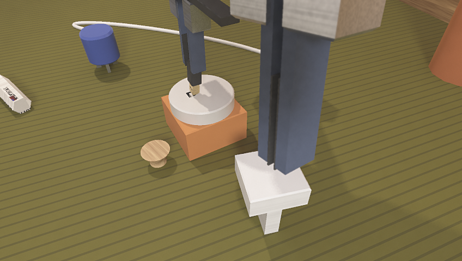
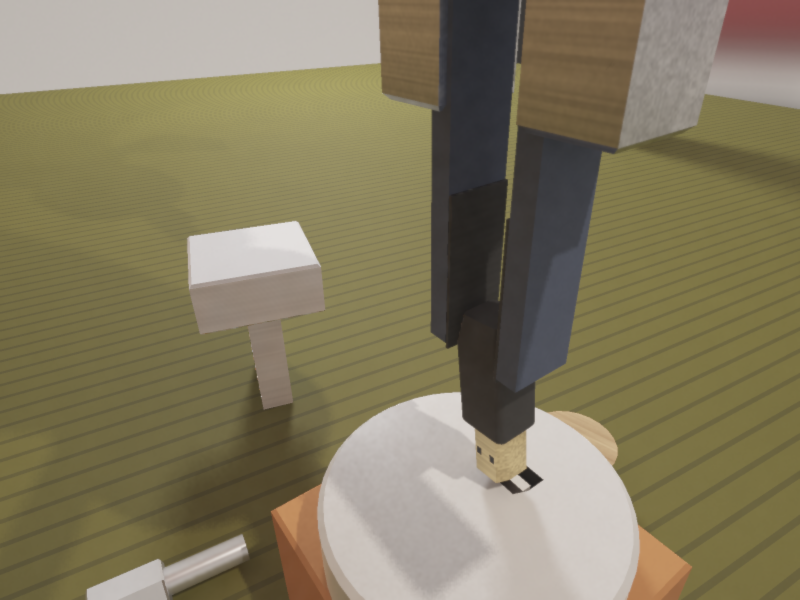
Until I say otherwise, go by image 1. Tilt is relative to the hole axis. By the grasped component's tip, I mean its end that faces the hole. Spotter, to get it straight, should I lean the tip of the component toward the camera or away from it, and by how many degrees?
Toward the camera, 5°
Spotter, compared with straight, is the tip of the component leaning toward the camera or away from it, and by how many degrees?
Away from the camera, 5°
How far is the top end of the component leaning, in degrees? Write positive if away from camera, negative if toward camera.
-5°
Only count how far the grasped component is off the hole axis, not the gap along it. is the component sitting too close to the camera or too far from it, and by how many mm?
too close to the camera, 0.9 mm
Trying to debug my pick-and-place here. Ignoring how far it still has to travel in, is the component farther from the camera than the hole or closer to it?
Closer
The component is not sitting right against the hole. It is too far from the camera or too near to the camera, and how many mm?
Too near to the camera, by 0.9 mm.
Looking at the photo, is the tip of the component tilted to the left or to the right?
To the left.
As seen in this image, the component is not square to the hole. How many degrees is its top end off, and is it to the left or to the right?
4 degrees, to the right
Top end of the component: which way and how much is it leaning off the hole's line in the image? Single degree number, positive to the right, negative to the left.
4°
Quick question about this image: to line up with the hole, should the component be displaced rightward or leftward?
It should be displaced leftward.
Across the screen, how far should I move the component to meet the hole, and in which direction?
3.5 mm to the left
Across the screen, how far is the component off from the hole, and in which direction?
3.5 mm to the right
